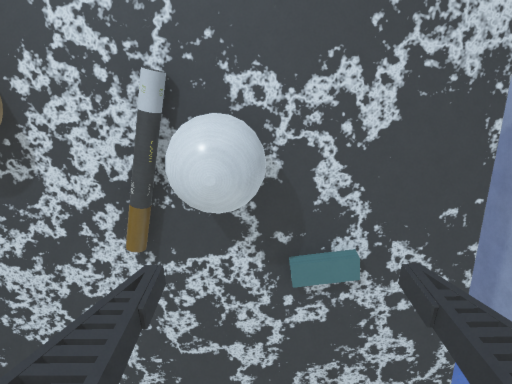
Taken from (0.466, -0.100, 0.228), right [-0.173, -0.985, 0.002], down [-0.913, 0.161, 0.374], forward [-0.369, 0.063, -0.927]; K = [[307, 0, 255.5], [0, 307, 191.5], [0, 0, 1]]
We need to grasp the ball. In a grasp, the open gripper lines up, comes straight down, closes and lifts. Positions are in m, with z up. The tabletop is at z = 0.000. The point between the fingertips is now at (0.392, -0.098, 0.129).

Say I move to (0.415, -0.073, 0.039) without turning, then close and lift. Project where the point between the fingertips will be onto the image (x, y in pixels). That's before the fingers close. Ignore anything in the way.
(226, 161)

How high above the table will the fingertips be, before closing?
0.039 m

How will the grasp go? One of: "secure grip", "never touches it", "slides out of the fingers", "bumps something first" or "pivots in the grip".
secure grip

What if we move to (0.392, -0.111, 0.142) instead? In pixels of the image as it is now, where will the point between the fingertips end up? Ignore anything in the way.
(321, 292)

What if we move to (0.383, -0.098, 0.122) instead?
(283, 281)

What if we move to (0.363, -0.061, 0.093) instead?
(217, 286)

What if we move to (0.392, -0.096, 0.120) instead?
(276, 260)

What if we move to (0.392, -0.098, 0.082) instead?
(275, 218)

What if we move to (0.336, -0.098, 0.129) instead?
(299, 374)

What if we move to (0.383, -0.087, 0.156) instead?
(258, 353)

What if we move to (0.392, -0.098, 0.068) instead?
(273, 207)
